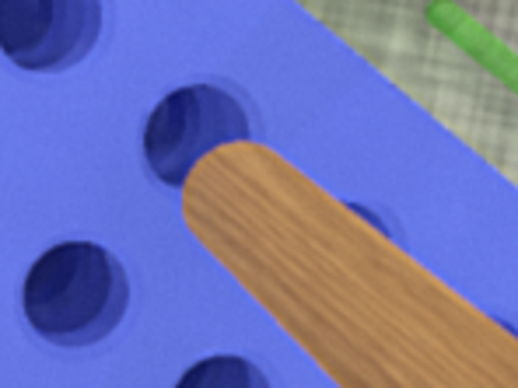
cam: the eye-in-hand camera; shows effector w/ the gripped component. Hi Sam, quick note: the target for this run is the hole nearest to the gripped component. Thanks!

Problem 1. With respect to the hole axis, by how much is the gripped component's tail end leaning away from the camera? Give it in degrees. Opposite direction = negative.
4

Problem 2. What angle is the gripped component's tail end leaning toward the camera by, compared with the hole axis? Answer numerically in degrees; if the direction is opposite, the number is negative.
-4

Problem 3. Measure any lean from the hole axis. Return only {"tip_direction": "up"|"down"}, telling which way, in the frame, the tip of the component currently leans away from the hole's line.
{"tip_direction": "up"}

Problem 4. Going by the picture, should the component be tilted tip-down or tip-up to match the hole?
tip-down

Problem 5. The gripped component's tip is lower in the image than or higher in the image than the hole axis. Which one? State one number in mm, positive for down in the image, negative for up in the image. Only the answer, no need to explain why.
4.4

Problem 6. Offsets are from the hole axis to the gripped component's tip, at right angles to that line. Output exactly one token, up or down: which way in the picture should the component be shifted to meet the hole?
up

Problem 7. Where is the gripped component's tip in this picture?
(237, 196)

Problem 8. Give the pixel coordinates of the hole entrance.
(201, 140)

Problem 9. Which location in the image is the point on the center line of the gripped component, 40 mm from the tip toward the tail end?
(424, 364)

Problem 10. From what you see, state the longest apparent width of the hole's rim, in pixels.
111 px

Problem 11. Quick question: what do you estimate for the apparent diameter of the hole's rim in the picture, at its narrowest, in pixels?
105 px

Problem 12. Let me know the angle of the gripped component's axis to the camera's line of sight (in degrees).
30°

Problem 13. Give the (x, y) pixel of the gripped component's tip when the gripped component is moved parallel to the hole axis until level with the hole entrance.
(197, 180)
